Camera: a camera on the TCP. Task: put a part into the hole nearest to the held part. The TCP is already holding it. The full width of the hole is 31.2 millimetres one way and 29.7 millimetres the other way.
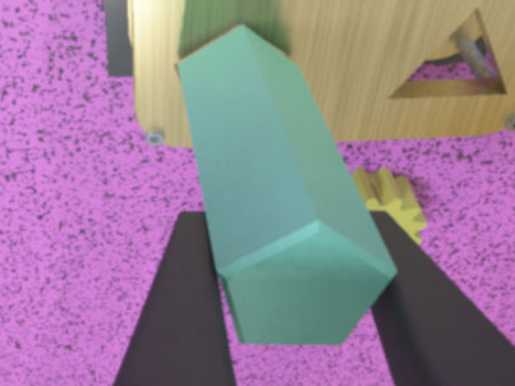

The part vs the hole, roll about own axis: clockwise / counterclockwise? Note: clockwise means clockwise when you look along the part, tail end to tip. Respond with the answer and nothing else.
clockwise
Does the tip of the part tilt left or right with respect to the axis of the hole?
left
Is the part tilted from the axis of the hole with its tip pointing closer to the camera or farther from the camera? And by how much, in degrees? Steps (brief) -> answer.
If it were straight, the part would be seen about 39° from end-on
It's seen about 30° from end-on
Its tail end leans 39 - 30 = 9° closer to the camera, so its tip points farther from the camera
Answer: 9° farther
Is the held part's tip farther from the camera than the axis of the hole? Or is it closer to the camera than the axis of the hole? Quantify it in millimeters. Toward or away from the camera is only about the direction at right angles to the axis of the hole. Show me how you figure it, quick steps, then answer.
Tip at (234, 79), hole at (233, 78)
Gap along the axis ≈ 2.4 mm
Pushed straight in, it lands at (233, 74)
Its miss has a component of 3.8 px closer to the camera
Scale that way ≈ 3.02 px/mm
Offset = 3.8 / 3.02 = 1.3 mm
Answer: 1.3 mm closer
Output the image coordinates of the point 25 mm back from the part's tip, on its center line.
(251, 132)
